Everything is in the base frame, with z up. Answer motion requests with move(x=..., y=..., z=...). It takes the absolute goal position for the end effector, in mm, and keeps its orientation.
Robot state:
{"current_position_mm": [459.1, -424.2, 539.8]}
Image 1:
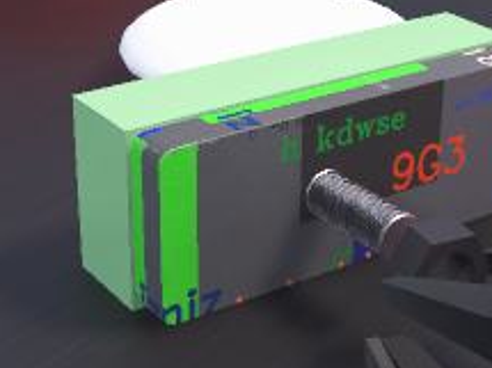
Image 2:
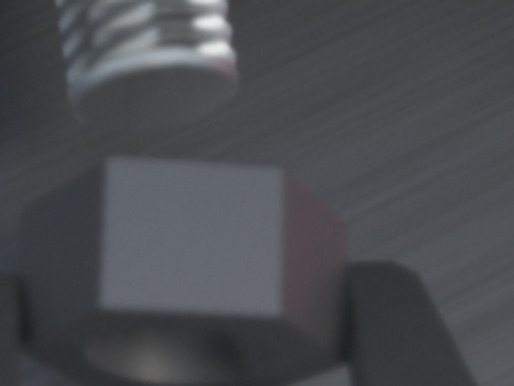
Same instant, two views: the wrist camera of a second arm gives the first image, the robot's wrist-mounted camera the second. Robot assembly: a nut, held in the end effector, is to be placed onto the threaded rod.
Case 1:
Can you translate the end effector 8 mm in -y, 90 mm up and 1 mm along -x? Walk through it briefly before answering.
Now at [459.1, -424.2, 539.8]
Move by [-1.0, -8.0, 90.0]
x: 459.1 - 1.0 = 458.1
y: -424.2 - 8.0 = -432.2
z: 539.8 + 90.0 = 629.8
Final answer: move(x=458.1, y=-432.2, z=629.8)
